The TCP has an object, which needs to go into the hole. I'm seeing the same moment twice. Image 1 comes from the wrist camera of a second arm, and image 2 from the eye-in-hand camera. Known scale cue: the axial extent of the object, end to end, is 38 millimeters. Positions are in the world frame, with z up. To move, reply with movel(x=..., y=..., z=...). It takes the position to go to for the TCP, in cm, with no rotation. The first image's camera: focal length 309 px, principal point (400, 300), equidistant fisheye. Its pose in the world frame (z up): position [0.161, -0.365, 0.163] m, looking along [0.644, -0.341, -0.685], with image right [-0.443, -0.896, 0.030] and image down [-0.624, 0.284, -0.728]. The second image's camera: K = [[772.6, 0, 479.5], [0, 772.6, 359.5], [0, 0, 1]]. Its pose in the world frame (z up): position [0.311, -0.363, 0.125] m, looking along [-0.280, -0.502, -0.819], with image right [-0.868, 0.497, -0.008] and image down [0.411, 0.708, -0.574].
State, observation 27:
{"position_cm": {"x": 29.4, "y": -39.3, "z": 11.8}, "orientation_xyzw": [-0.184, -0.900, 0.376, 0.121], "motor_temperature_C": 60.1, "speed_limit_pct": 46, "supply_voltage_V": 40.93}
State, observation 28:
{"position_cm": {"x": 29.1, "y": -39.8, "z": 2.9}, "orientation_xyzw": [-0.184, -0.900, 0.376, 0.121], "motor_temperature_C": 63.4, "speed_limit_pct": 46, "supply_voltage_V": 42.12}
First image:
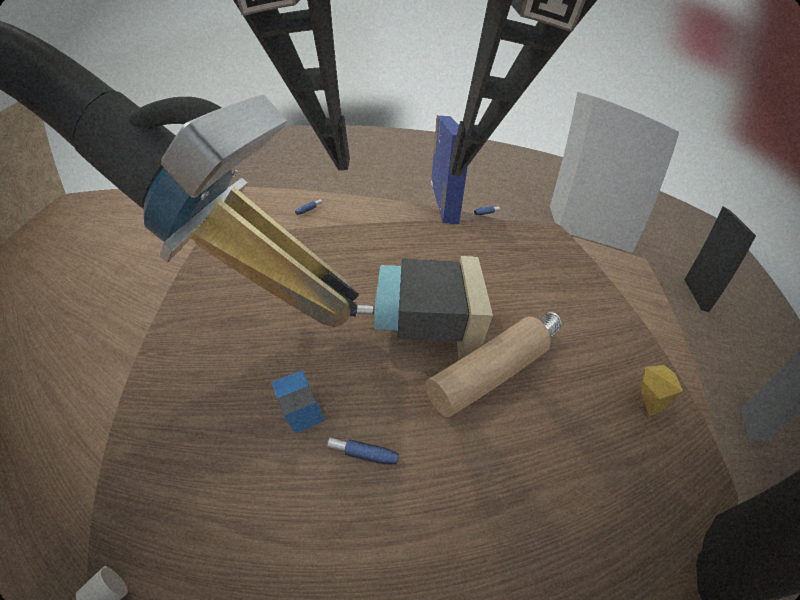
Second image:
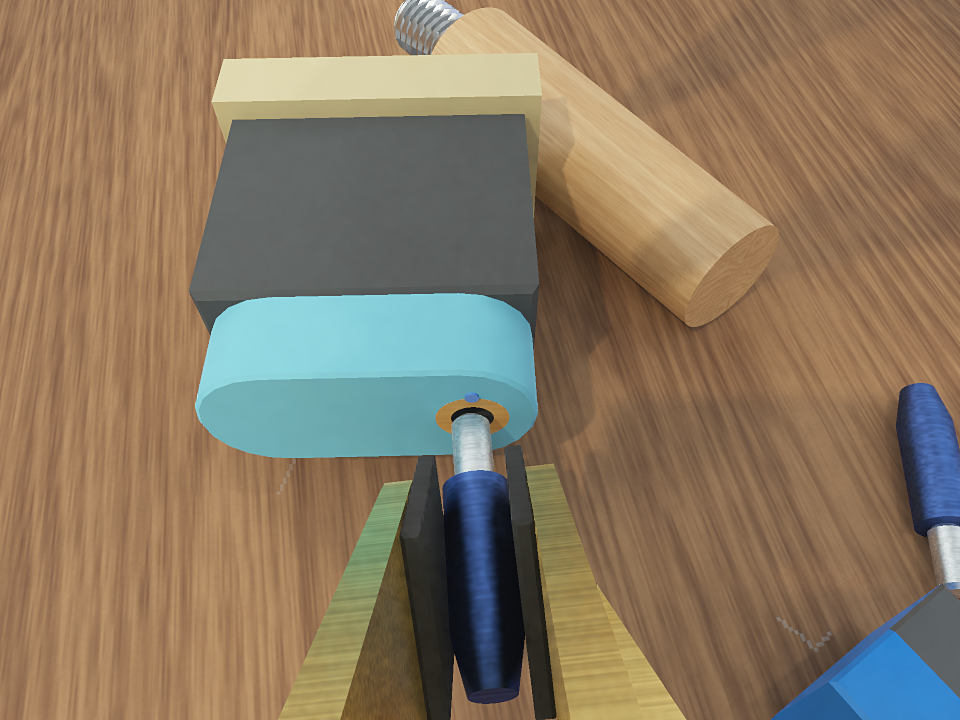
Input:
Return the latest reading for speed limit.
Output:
46%

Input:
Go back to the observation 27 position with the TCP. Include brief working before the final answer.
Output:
Now at {"x": 29.1, "y": -39.8, "z": 2.9}
Move by {"x": 0.3, "y": 0.5, "z": 8.9}
x: 29.1 + 0.3 = 29.4
y: -39.8 + 0.5 = -39.3
z: 2.9 + 8.9 = 11.8
Answer: movel(x=29.4, y=-39.3, z=11.8)
